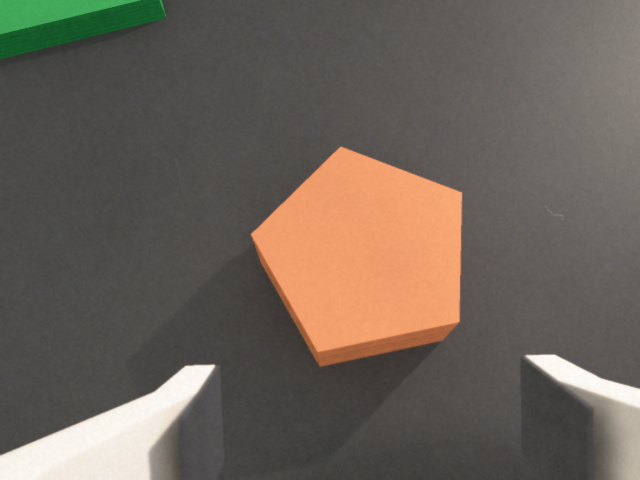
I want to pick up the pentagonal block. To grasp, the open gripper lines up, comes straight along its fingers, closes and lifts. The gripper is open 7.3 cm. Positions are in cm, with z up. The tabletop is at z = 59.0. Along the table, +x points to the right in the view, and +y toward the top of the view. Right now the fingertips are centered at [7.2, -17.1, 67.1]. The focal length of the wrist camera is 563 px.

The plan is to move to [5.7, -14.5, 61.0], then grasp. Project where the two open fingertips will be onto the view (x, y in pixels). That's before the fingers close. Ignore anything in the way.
[216, 351] and [417, 345]

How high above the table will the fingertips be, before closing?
2.0 cm

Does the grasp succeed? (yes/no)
no

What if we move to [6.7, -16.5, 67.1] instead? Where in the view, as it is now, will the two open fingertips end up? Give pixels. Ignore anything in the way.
[205, 384] and [498, 376]
